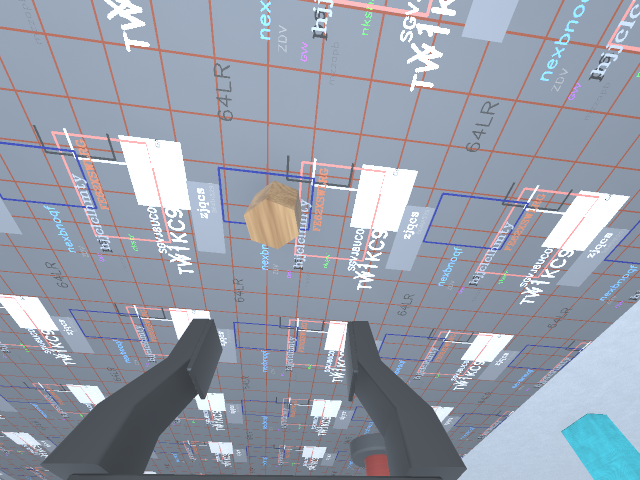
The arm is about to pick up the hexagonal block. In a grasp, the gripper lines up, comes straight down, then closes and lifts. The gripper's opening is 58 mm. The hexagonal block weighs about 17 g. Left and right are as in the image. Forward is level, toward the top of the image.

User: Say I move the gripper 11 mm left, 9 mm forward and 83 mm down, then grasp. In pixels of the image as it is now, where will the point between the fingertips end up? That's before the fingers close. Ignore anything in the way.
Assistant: [280, 228]

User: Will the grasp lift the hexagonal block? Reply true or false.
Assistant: true

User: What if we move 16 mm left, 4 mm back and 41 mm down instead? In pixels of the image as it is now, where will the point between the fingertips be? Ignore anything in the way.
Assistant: [265, 281]

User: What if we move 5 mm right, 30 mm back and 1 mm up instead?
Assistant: [296, 373]

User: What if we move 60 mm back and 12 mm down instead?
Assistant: [292, 380]

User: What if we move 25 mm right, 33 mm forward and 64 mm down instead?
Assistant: [333, 209]
